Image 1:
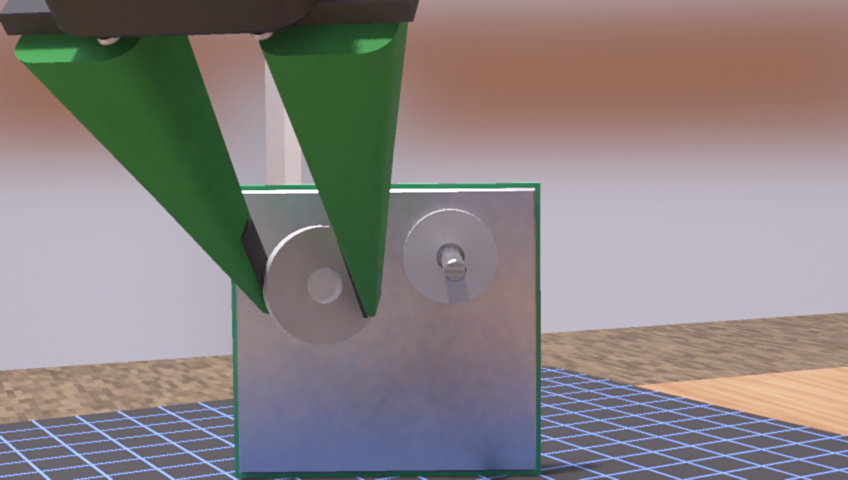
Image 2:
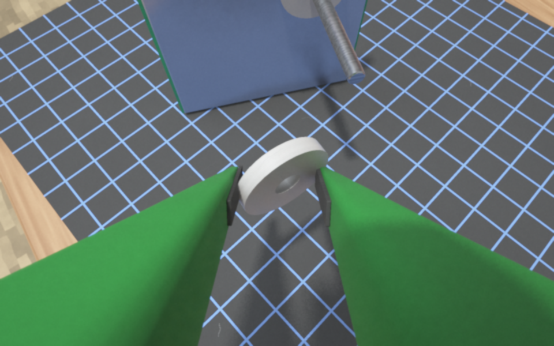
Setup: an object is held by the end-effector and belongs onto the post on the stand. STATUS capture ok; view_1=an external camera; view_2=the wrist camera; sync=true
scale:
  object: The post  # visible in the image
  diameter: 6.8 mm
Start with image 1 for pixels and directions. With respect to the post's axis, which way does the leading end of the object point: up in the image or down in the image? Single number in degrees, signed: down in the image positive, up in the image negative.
1

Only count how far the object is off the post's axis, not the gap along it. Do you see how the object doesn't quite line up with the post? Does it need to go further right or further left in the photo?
It needs to go further right.

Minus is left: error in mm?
-37.6 mm

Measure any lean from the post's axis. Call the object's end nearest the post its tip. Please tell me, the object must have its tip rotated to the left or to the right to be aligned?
To the right.

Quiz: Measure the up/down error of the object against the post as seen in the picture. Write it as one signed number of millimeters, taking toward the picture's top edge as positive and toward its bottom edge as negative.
-0.8 mm

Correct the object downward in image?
No
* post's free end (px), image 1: [455, 271]
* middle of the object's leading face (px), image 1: [319, 284]
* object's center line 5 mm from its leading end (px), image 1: [324, 285]
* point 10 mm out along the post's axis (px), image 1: [456, 274]
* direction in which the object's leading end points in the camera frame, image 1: [-0.31, -0.04, 0.95]
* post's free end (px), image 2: [357, 78]
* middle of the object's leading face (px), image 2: [278, 171]
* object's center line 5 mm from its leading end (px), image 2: [286, 182]
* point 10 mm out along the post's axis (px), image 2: [366, 99]
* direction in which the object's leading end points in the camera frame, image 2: [-0.53, -0.75, 0.39]
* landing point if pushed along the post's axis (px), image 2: [257, 100]
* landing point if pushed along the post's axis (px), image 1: [327, 273]
